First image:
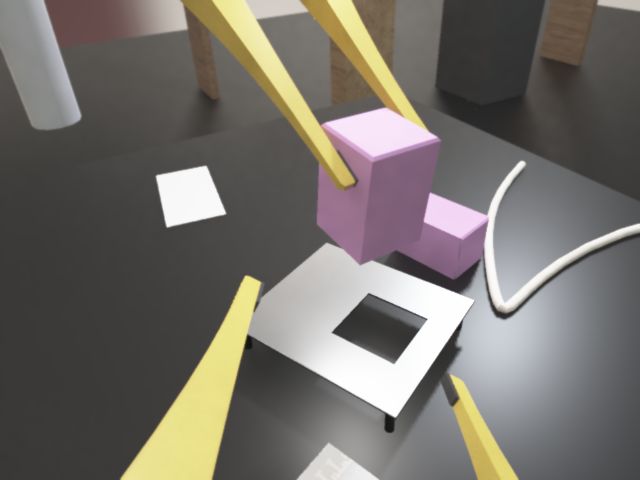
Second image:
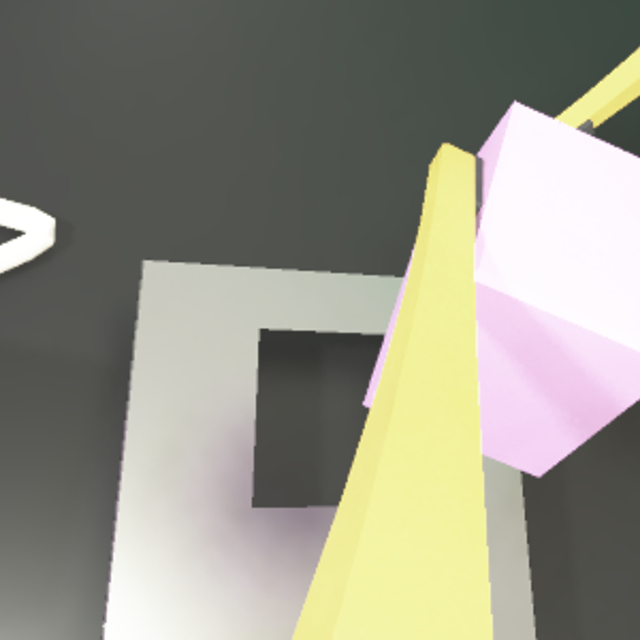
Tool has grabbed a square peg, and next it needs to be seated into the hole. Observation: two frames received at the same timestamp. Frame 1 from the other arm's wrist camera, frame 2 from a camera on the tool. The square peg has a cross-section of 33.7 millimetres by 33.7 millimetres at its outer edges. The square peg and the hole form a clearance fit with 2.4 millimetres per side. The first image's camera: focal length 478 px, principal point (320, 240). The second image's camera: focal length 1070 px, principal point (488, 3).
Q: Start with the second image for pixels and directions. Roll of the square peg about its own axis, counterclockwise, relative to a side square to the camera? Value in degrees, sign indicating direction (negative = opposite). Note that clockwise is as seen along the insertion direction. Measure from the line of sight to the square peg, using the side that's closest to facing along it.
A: 25.4
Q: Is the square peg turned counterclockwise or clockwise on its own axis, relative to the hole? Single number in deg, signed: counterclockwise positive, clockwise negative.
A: -20.8
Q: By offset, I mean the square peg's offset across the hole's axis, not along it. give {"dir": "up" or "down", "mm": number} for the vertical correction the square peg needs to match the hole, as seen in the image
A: {"dir": "up", "mm": 4.3}
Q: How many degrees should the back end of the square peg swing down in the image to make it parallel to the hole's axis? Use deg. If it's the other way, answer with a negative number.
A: 5.5
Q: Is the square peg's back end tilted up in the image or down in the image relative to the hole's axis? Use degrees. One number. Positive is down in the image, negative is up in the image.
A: -5.5
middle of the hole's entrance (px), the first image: (380, 325)
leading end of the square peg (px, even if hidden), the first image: (367, 234)
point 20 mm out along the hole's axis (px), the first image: (381, 298)
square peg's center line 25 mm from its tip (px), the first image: (373, 187)
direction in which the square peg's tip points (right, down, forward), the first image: [-0.04, 0.78, 0.63]
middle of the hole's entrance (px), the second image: (339, 415)
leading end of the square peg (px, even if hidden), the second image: (471, 356)
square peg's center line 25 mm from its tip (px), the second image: (525, 298)
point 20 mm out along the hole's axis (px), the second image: (364, 391)
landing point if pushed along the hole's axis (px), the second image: (370, 438)
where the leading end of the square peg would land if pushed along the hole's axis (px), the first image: (365, 330)
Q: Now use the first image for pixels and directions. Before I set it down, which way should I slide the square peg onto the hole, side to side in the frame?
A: Right
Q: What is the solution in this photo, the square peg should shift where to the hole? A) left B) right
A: B
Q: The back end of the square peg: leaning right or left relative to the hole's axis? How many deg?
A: 4.7° right
